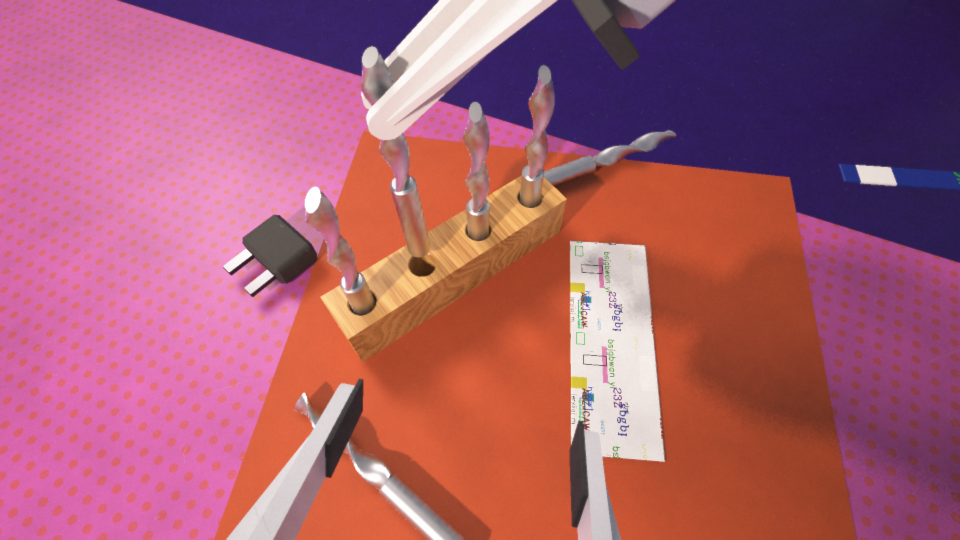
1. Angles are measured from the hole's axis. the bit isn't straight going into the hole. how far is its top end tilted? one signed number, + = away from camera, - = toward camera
+3°

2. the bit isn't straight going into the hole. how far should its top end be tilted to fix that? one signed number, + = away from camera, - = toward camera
-3°

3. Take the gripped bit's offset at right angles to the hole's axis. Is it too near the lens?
No

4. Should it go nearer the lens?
Yes

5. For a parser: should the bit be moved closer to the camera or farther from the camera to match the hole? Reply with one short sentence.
It should be moved closer to the camera.
